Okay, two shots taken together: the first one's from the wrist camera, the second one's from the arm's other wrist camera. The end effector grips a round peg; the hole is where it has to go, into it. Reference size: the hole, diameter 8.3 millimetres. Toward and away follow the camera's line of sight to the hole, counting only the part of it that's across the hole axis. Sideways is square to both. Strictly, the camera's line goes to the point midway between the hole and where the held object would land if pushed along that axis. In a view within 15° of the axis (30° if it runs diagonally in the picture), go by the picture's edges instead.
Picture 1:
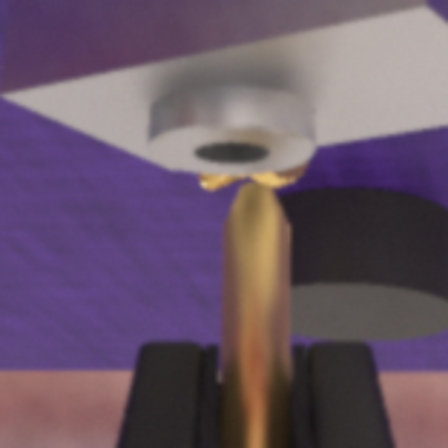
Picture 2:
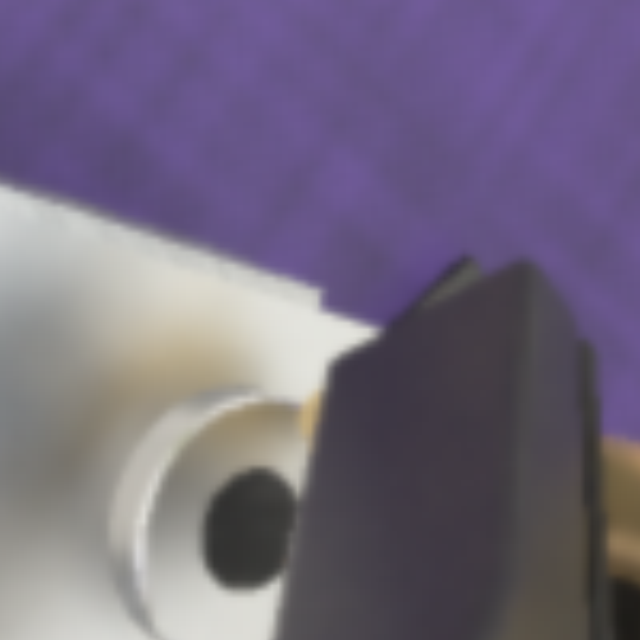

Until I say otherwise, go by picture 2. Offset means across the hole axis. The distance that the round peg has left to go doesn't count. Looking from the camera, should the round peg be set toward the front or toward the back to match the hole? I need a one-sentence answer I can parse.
It should be set toward the front.

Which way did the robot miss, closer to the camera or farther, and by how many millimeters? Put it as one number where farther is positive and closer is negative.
+1.4 mm

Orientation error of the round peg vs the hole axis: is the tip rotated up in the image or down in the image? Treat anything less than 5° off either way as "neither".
neither

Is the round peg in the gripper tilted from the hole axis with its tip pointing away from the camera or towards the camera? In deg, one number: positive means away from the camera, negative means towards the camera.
0
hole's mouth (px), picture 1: [231, 153]
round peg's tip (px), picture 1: [256, 186]
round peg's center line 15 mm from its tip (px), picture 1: [255, 327]
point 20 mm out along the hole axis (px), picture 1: [229, 351]
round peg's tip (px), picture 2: [318, 415]
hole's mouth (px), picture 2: [251, 529]
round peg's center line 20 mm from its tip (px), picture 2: [479, 463]
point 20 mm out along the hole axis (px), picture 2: [408, 592]
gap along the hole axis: 1.4 mm
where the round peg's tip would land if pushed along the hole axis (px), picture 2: [308, 412]
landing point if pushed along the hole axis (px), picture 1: [256, 174]
